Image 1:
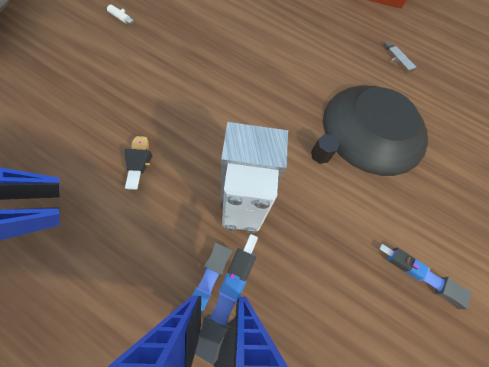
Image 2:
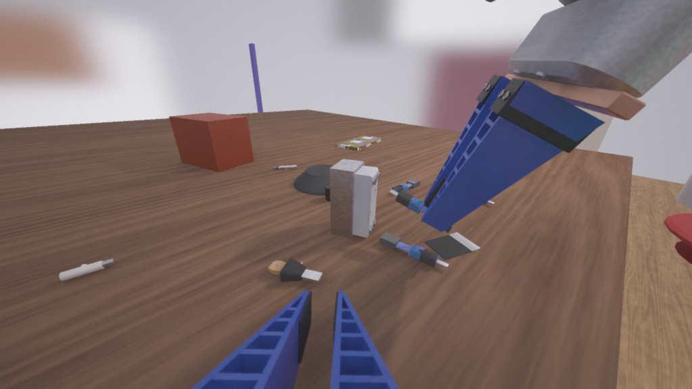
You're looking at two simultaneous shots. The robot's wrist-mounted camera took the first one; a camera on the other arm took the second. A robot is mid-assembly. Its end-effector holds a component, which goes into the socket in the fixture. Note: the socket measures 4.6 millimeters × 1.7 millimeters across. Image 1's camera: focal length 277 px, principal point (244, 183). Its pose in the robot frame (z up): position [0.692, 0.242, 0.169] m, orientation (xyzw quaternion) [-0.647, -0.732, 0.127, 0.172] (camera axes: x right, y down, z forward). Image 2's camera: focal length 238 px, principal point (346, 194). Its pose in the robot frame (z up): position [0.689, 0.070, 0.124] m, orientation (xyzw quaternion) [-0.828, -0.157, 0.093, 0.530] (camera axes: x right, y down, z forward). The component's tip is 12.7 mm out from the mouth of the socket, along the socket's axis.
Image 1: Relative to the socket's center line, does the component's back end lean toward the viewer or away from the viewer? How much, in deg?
13 degrees away
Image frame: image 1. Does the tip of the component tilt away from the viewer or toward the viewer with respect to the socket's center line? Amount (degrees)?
13 degrees toward
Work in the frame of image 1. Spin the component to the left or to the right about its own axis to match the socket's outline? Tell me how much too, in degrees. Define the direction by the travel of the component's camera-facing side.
Hard to tell from this view: probably between 12 degrees left and 39 degrees right. A closer look or another angle would help.
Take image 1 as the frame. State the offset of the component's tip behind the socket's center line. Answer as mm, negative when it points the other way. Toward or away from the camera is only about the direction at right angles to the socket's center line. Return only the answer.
-1.1
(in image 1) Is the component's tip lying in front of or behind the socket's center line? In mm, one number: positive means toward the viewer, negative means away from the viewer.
1.1
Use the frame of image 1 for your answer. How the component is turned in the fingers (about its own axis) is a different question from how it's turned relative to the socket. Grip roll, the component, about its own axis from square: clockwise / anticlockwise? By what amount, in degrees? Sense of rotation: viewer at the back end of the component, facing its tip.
Can't tell exactly from this view: probably between 1 degree clockwise and 51 degrees anticlockwise. A closer look or another angle would help.
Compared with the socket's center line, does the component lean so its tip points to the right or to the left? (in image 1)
right
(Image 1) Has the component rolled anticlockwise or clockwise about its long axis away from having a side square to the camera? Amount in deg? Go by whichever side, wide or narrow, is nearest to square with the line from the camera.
Can't tell exactly from this view: probably between 7 degrees clockwise and 45 degrees anticlockwise. A closer look or another angle would help.
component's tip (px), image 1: (254, 235)
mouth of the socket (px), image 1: (251, 209)
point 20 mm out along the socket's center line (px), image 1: (247, 251)
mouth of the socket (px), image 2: (375, 190)
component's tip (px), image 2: (390, 190)
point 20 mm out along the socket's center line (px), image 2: (398, 194)
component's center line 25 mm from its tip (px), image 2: (417, 205)
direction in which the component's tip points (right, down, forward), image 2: [-0.76, -0.48, 0.44]
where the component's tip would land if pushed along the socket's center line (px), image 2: (375, 188)
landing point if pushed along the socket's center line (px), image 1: (256, 209)
